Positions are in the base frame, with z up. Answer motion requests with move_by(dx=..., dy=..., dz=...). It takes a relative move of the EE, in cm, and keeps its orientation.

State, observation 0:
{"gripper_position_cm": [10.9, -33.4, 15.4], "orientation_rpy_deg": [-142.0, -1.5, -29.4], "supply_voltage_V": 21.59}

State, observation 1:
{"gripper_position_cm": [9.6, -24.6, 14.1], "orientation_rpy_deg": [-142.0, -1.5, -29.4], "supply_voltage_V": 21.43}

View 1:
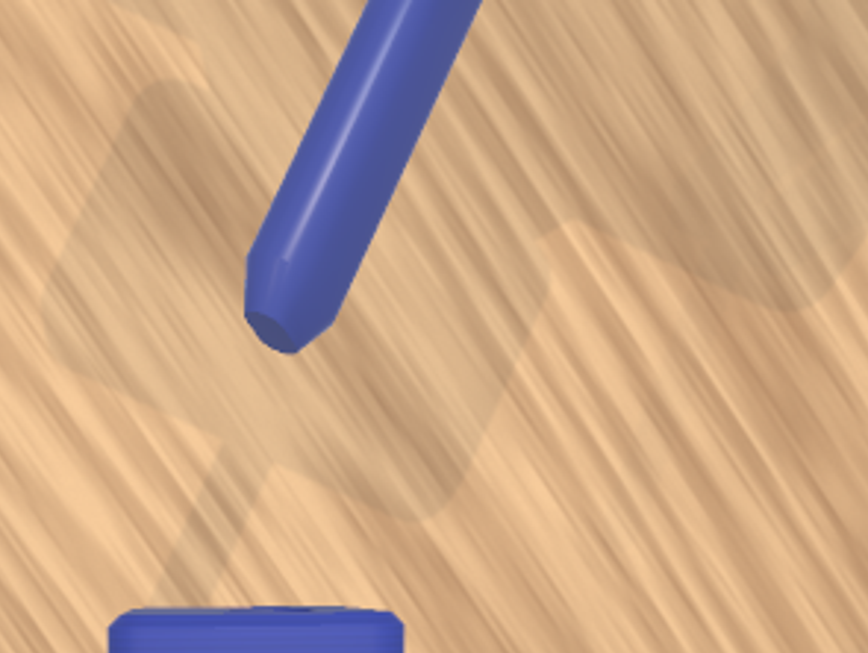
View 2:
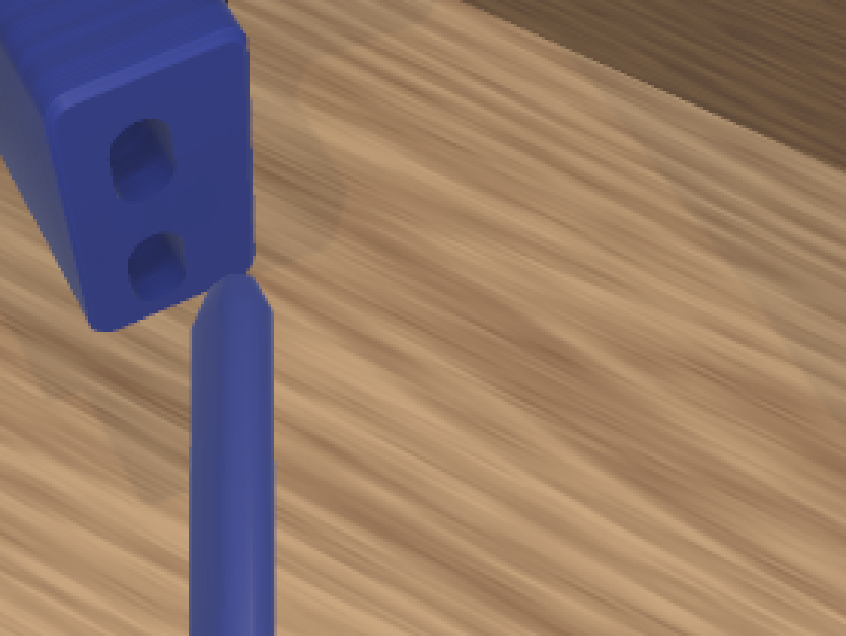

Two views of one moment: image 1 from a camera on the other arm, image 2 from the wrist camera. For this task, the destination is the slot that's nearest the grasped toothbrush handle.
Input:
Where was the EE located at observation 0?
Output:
[10.9, -33.4, 15.4]
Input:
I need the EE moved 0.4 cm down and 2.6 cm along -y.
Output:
move_by(dx=0.0, dy=-2.6, dz=-0.4)
